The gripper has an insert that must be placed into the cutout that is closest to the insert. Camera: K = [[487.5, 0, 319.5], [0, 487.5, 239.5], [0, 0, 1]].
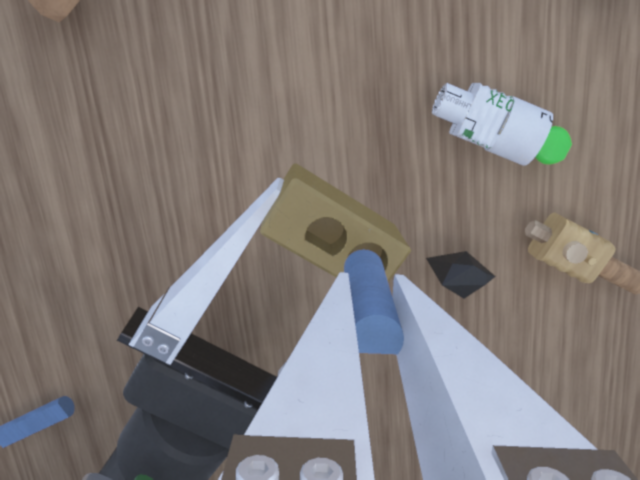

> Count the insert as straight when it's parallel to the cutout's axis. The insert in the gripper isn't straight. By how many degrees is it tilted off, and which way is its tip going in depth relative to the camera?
4°, tip away from the camera
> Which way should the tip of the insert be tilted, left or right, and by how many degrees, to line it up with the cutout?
Left, 3 degrees
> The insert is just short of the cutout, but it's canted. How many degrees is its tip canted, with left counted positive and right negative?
-3°
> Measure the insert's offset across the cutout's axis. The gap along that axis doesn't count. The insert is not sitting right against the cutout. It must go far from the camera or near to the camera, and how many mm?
Far from the camera, by 4 mm.
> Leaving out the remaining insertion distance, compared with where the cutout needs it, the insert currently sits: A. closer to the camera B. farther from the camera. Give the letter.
A
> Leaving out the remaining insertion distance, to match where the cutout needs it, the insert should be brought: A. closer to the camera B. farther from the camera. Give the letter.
B
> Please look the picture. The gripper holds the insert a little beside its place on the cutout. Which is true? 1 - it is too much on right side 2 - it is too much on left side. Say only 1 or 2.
2
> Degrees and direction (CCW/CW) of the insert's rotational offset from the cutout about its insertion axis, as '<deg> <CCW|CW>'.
31 CCW
